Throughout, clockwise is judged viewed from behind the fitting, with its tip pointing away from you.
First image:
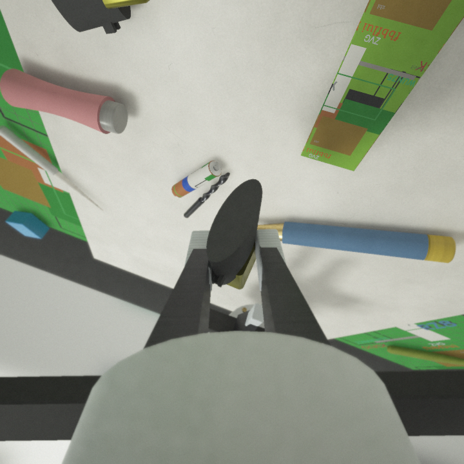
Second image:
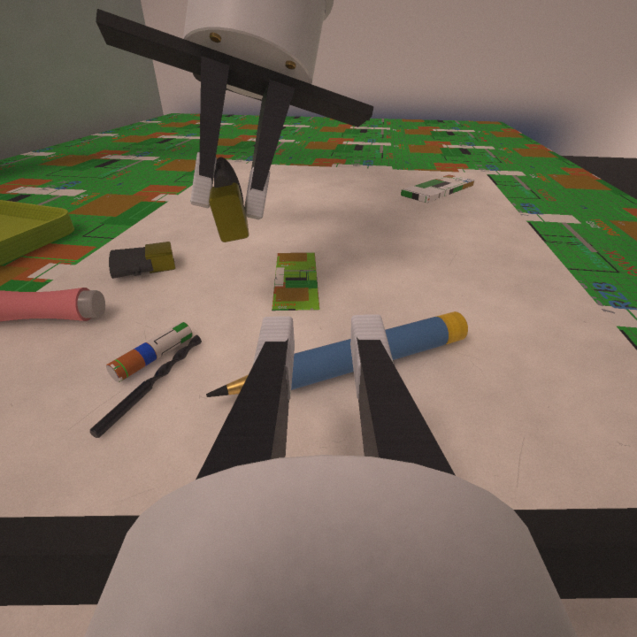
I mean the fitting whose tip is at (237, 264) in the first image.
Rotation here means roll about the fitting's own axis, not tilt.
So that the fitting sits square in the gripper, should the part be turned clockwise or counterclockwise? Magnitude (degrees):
25° counterclockwise
